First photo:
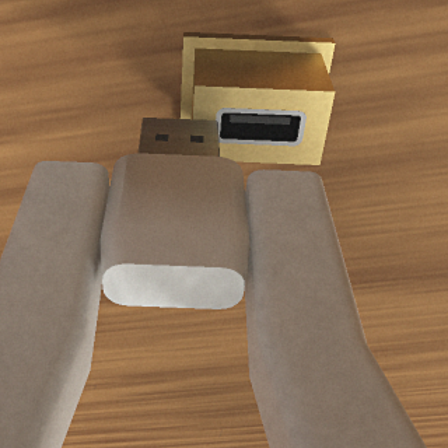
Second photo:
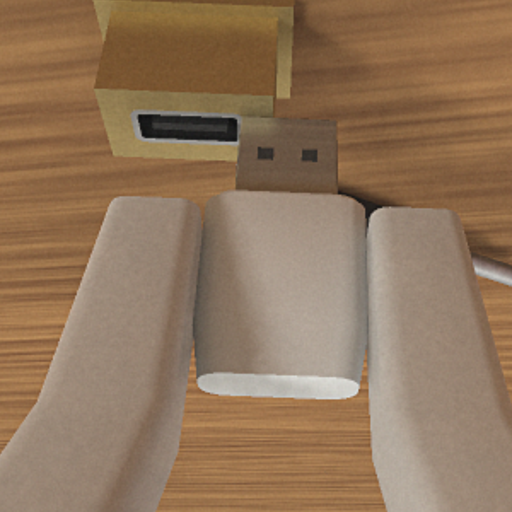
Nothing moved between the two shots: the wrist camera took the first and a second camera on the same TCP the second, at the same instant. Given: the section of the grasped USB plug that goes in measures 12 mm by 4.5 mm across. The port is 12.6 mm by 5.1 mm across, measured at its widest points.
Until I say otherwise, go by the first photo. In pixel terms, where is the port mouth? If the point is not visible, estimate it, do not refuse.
[259, 127]

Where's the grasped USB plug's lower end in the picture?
[179, 129]

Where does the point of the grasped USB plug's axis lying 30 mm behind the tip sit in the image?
[174, 266]

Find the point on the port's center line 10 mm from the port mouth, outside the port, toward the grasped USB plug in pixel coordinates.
[265, 164]

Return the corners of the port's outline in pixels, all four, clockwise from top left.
[221, 112], [301, 115], [296, 141], [219, 138]

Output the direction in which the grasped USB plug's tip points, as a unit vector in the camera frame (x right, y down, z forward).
[0.02, -0.58, 0.81]

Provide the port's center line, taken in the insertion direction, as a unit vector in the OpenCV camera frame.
[0.02, -0.58, 0.81]

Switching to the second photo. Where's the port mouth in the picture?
[188, 127]

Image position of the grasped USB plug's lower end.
[288, 128]

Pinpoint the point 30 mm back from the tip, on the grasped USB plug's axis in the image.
[279, 356]

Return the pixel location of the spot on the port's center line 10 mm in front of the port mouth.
[180, 194]

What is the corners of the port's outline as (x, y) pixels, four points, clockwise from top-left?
[136, 113], [237, 117], [238, 141], [142, 137]

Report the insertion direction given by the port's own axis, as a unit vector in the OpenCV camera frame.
[0.03, -0.84, 0.54]

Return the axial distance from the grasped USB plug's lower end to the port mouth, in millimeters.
0.2 mm

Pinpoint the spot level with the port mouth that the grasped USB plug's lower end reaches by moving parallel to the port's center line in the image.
[288, 127]

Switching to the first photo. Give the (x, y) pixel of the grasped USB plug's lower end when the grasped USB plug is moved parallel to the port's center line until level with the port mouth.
[179, 129]

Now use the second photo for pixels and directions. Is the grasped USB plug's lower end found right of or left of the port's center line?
Right

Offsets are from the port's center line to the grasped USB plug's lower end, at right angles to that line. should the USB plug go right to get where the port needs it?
no

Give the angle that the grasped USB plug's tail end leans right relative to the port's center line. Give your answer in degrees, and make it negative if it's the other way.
0.0

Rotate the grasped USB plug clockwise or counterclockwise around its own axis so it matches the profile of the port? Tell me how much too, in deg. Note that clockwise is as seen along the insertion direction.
0.0°

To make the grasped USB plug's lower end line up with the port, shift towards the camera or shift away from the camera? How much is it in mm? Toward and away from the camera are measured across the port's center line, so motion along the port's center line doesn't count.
Away, 2.1 mm

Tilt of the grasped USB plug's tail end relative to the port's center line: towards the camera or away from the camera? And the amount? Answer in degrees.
0.0°

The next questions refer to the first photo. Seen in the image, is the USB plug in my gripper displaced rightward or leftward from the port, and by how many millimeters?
Leftward, 12.8 mm

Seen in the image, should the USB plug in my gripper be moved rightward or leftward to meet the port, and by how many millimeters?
Rightward, 12.8 mm

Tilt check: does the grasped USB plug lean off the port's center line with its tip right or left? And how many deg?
0.0°
